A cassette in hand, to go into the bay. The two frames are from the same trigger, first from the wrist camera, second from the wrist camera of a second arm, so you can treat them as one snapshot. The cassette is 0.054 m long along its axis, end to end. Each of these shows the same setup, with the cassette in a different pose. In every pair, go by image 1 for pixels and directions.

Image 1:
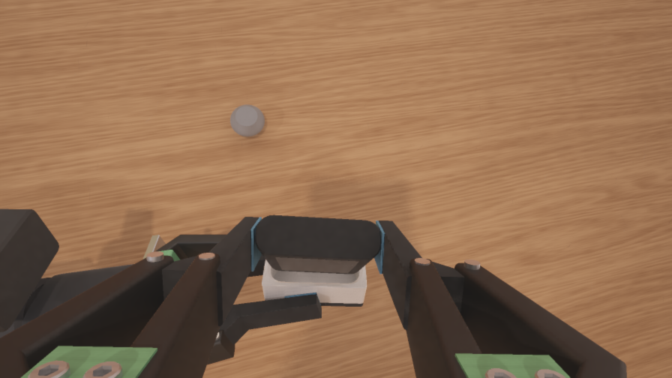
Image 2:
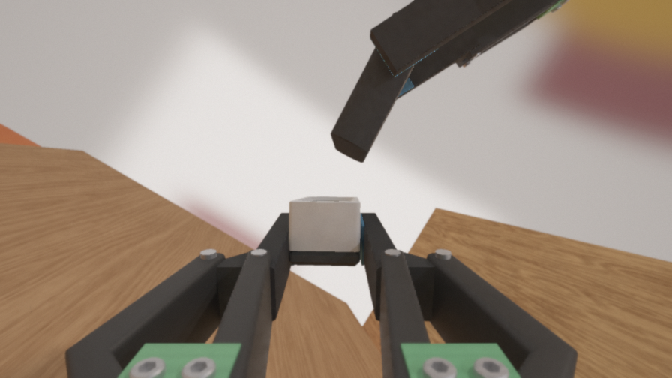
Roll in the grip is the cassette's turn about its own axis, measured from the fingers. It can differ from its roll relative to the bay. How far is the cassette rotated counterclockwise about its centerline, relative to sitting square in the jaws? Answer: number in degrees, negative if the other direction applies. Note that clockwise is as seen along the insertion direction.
-1

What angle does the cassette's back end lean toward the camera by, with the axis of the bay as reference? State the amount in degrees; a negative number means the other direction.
27

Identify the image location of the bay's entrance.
[315, 267]

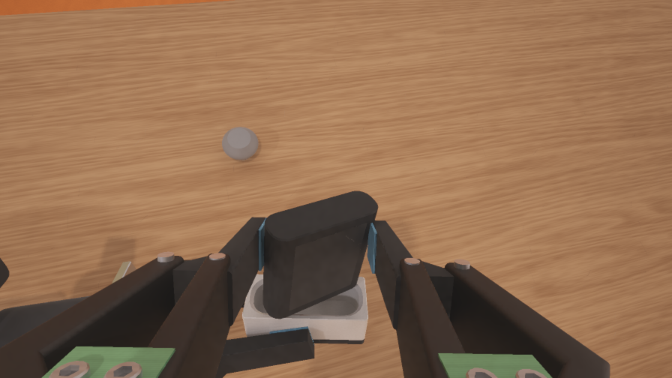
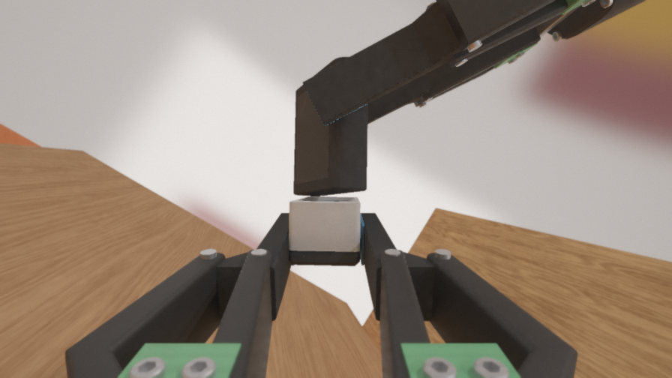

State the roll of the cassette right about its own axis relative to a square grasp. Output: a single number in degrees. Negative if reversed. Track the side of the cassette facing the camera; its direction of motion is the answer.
31

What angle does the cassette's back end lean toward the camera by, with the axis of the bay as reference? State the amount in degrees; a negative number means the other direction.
0

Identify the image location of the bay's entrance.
[306, 295]
